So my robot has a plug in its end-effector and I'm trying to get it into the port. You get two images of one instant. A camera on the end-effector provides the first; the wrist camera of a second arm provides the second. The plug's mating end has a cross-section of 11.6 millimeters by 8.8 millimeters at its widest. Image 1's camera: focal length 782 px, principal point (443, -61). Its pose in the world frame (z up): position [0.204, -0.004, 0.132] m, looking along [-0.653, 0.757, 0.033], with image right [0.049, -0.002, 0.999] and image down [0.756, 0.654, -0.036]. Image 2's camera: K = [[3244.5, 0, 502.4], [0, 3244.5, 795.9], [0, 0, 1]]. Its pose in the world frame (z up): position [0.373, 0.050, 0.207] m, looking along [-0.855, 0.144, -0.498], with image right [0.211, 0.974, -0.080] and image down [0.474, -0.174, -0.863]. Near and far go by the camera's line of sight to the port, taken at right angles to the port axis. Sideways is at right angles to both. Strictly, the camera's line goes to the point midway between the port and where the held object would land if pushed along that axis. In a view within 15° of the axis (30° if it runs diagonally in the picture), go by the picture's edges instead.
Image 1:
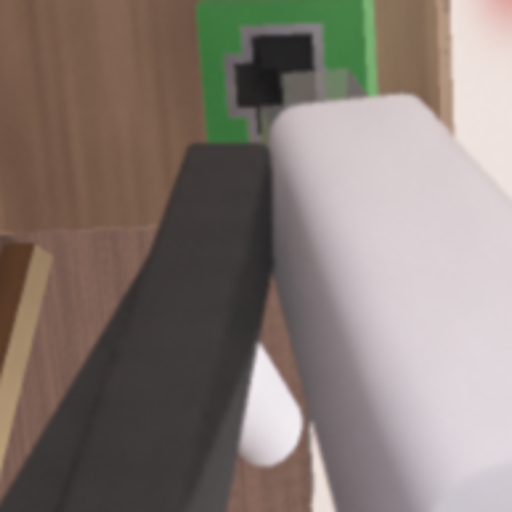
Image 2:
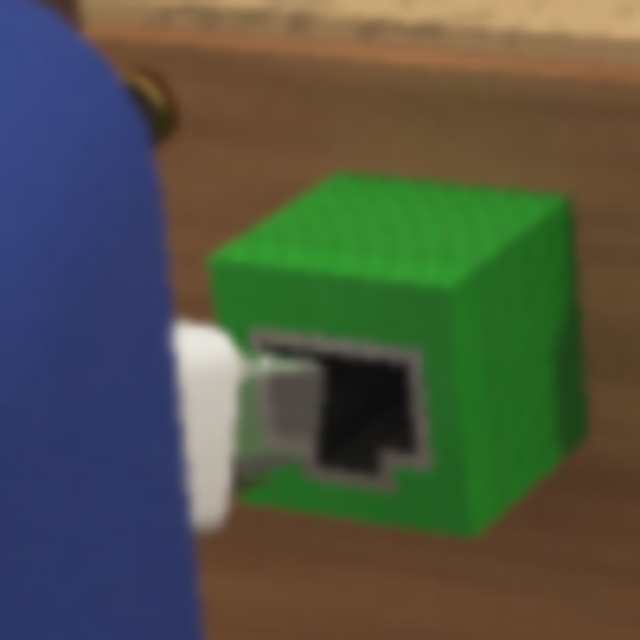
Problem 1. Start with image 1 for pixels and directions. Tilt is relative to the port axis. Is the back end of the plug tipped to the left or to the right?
right
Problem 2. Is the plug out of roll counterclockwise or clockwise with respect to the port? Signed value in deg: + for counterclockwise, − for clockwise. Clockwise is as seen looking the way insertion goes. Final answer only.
-3
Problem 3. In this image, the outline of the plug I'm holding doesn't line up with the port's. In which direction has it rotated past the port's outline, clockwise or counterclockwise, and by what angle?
Clockwise, 3°.
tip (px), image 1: (315, 123)
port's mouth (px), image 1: (285, 83)
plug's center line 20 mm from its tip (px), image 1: (364, 217)
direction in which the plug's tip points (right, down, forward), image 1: [-0.35, -0.16, 0.93]
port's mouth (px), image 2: (340, 399)
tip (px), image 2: (249, 399)
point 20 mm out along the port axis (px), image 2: (192, 511)
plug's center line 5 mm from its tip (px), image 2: (211, 404)
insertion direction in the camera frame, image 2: [0.47, -0.47, 0.75]
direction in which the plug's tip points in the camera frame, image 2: [0.45, -0.19, 0.87]
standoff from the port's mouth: 12.0 mm
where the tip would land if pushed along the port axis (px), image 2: (337, 335)
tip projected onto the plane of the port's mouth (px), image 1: (327, 84)
